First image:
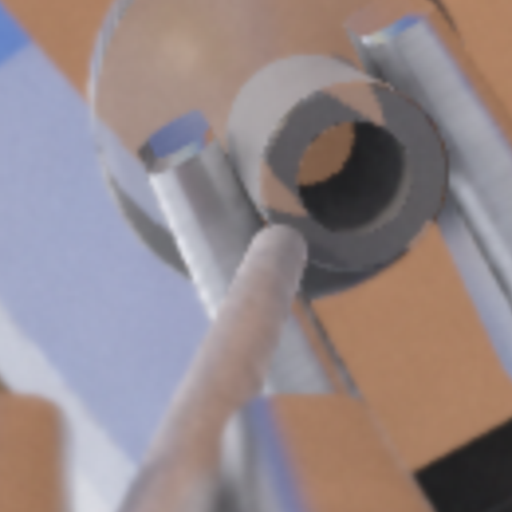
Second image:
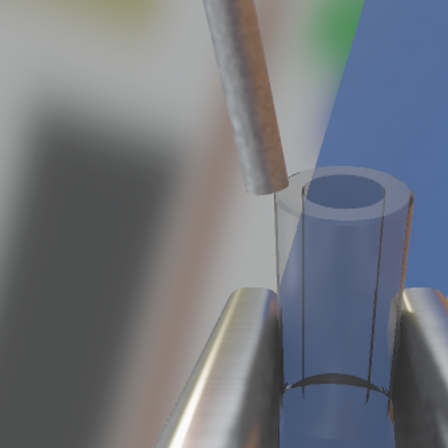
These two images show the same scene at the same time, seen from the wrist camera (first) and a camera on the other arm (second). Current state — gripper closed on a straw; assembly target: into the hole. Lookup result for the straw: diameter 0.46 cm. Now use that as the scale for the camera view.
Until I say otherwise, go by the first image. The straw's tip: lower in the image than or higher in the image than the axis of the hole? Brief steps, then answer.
Tip at [278, 253], hole at [354, 178]
Gap along the axis ≈ 1.2 mm
Pushed straight in, it lands at [276, 250]
Its miss has a component of 72.0 px toward the bottom of the picture
Scale that way ≈ 12.29 px/mm
Offset = 72.0 / 12.29 = 5.9 mm
=> lower

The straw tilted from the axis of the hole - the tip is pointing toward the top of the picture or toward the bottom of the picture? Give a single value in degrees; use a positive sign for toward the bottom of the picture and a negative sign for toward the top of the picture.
-1

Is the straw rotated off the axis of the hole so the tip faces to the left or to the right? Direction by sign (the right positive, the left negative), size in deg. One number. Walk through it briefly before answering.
Tip at [278, 253]
50 mm back along its center line: [209, 420]
If it were straight, that would be at [385, 413]
The difference has a component of 173.7 px to the left
At about 18.21 px/mm, that's 173.7 / 18.21 = 9.5 mm
Its tail end leans asin(9.5 / 50) = 11° that way, so its tip points to the right
=> 11

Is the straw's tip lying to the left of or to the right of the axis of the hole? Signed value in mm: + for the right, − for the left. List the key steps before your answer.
Tip at [278, 253], hole at [354, 178]
Gap along the axis ≈ 1.2 mm
Pushed straight in, it lands at [276, 250]
Its miss has a component of 74.8 px to the left
Scale that way ≈ 12.31 px/mm
Offset = 74.8 / 12.31 = 6.1 mm
=> -6.1

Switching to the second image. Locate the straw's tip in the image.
[267, 187]

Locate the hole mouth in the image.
[343, 190]

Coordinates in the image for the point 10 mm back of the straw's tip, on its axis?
[247, 90]

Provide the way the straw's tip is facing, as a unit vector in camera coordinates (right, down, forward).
[0.17, 0.85, 0.50]

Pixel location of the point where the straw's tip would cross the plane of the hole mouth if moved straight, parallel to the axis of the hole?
[268, 198]
